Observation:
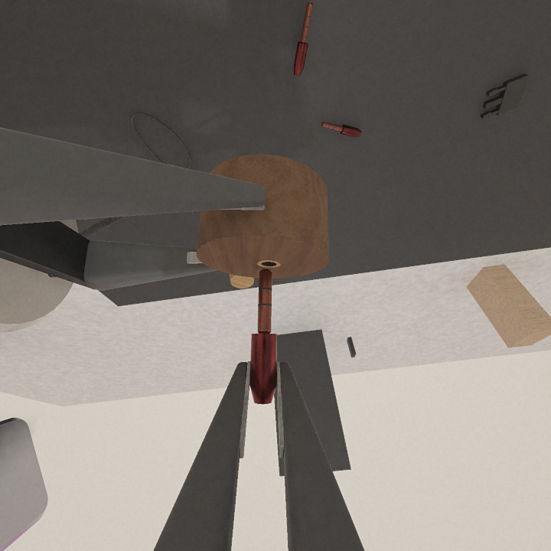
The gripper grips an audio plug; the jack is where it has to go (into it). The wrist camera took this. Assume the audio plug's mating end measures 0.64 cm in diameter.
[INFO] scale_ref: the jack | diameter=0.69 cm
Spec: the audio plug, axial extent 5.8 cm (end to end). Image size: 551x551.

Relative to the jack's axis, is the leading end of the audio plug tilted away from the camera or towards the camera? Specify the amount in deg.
Away, 1°

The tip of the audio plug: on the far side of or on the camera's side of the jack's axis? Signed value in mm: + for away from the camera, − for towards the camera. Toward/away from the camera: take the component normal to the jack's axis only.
+10.4

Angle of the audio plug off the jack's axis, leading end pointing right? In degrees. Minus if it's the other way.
-1
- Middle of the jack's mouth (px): (268, 264)
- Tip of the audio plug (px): (265, 270)
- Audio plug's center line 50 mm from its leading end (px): (263, 381)
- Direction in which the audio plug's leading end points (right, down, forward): [0.01, -0.96, 0.27]

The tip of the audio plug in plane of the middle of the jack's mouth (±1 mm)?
Yes
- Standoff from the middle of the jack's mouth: 0.1 mm
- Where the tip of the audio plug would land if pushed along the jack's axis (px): (265, 270)
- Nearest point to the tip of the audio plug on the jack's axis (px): (268, 264)
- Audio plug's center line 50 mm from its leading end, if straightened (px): (260, 381)
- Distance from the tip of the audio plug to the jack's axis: 10.5 mm
